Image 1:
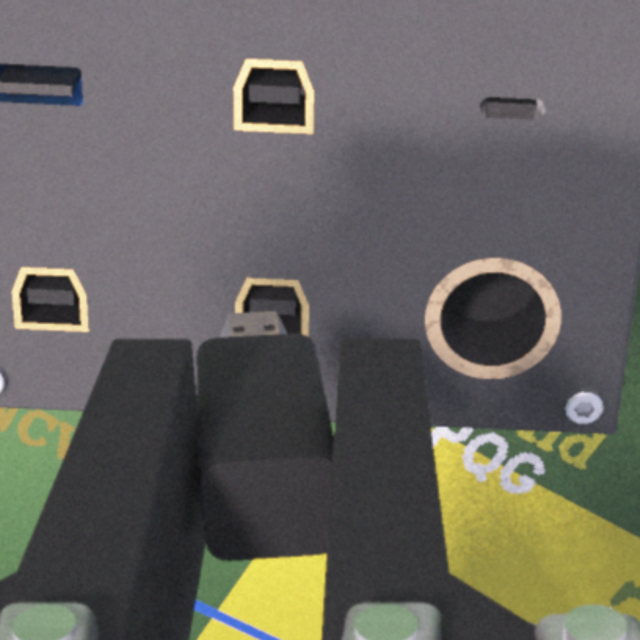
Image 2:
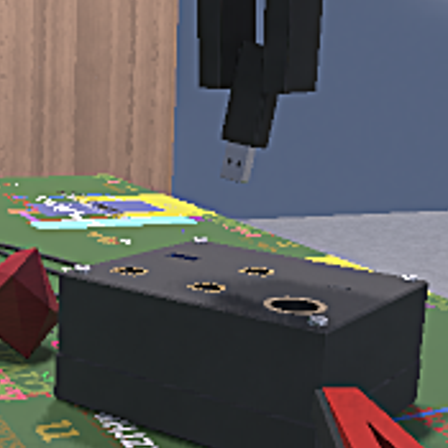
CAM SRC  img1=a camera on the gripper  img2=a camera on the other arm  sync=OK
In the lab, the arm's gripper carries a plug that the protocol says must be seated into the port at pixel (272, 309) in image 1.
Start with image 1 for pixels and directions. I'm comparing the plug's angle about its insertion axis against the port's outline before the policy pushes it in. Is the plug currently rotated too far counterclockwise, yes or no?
Yes.

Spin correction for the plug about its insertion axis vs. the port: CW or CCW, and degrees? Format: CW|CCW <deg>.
CW 3

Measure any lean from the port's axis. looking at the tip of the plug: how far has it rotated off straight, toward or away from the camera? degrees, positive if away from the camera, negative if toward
+8°

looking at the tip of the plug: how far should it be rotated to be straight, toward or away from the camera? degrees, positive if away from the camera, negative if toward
-8°

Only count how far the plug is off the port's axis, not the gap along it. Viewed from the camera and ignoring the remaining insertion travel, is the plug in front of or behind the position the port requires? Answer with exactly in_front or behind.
in_front

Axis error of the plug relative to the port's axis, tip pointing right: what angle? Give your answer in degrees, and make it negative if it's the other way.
-6
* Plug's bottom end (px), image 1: (253, 340)
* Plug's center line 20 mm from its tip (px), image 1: (261, 407)
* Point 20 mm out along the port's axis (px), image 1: (261, 380)
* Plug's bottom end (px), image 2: (235, 180)
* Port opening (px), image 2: (208, 287)
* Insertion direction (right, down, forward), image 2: [-0.02, 0.98, 0.19]
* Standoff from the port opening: 0.033 m
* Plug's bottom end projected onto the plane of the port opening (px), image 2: (230, 280)
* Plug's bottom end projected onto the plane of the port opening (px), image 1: (272, 224)

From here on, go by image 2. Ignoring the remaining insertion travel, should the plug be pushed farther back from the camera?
No.

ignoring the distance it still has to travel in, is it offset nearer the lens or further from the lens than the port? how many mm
further from the lens, 11 mm

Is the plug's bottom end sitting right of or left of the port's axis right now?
Right

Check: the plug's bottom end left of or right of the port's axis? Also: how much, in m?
Right, 0.007 m
